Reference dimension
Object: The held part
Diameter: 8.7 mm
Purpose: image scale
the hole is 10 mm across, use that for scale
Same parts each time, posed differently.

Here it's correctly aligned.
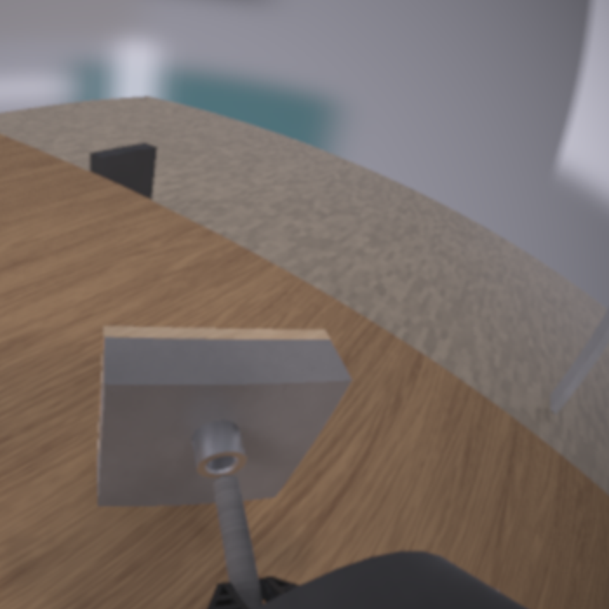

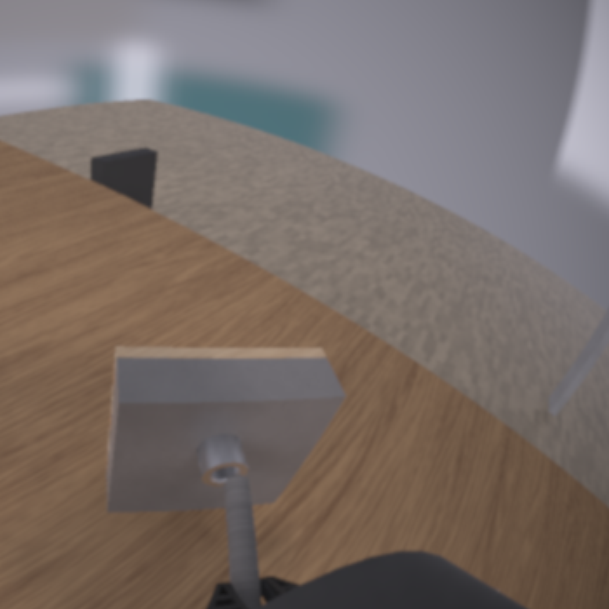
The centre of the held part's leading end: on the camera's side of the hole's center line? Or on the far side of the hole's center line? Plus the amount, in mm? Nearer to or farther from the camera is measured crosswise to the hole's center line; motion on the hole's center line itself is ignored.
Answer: camera's side, 11.9 mm

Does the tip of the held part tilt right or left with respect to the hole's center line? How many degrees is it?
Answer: right, 6 degrees
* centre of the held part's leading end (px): (236, 478)
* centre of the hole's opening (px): (225, 474)

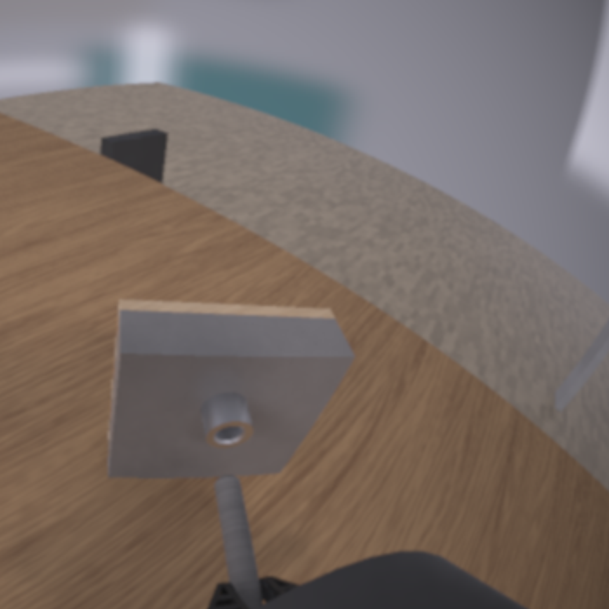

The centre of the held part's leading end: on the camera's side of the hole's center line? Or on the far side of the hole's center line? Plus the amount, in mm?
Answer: far side, 0.2 mm

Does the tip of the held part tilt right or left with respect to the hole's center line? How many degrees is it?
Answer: left, 1 degree
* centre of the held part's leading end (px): (226, 479)
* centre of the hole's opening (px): (229, 435)

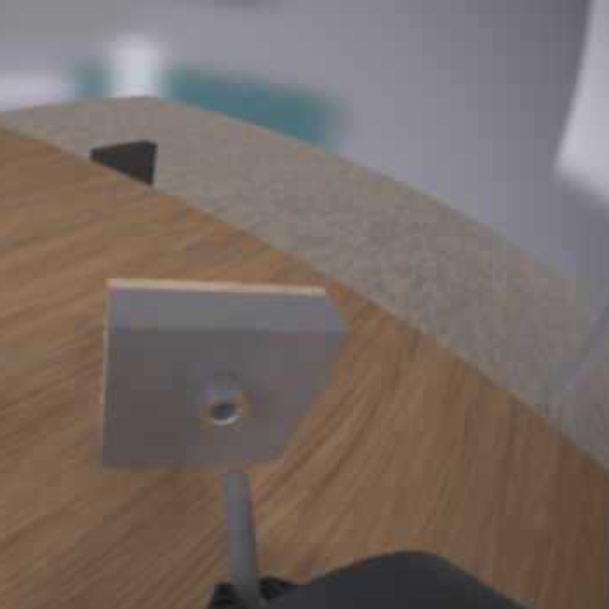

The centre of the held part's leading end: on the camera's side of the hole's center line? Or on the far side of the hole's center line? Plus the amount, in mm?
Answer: far side, 6.3 mm

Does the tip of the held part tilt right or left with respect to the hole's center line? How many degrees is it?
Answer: right, 6 degrees
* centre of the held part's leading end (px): (235, 473)
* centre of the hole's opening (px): (224, 414)
